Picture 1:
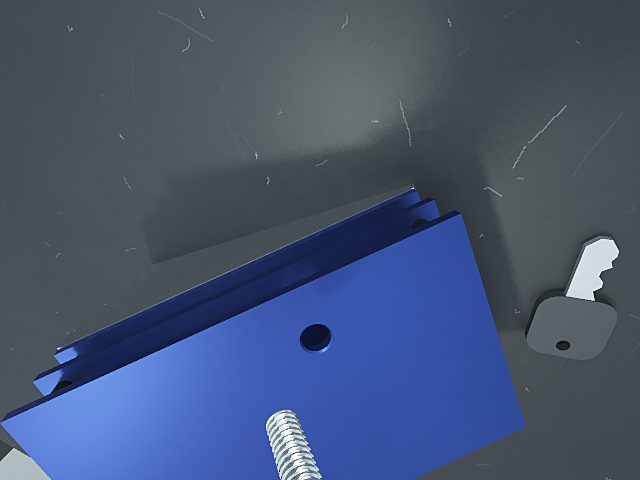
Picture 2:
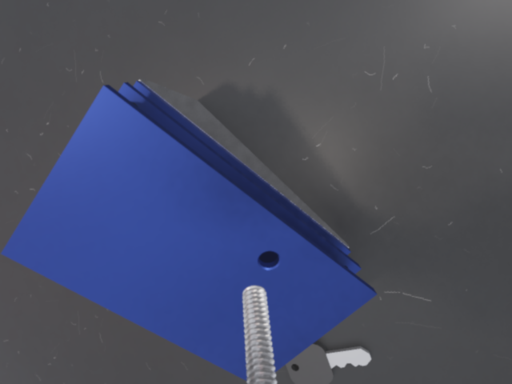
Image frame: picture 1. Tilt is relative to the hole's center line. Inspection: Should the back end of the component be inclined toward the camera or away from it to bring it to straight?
The back end should be inclined 5.5° toward the camera.

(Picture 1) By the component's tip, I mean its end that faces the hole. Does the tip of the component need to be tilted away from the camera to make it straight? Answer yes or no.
yes

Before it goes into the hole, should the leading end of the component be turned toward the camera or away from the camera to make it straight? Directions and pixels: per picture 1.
away

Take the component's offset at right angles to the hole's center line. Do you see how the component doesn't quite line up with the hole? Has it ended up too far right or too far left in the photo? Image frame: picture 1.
It's ended up too far left.

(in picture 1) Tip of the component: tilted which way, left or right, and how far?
9.9° to the left

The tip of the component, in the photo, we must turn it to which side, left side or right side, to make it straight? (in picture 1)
right

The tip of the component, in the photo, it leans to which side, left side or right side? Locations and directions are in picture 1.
left

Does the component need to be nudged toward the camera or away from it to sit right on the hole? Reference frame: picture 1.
Toward it

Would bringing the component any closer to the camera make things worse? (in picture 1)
No

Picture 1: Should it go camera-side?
Yes.
